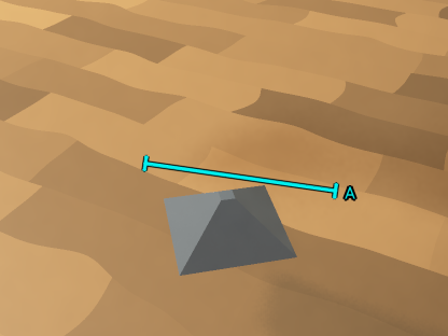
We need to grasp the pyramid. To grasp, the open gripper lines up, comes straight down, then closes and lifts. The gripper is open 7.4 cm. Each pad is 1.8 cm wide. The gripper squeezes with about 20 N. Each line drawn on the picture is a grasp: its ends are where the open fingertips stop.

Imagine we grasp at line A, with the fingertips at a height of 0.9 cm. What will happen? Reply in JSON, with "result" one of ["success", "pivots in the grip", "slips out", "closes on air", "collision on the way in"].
{"result": "slips out"}
